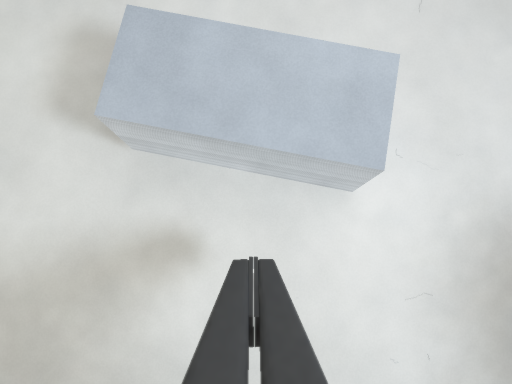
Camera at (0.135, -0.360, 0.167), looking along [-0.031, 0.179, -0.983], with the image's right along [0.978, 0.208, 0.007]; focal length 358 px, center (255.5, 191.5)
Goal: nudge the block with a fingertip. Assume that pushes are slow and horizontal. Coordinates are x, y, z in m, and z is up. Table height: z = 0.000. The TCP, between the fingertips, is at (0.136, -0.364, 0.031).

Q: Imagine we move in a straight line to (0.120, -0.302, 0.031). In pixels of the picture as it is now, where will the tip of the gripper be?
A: (247, 107)

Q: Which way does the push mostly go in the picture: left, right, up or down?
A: up

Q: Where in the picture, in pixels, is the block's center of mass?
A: (250, 107)

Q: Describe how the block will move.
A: It slides along with almost no turn.
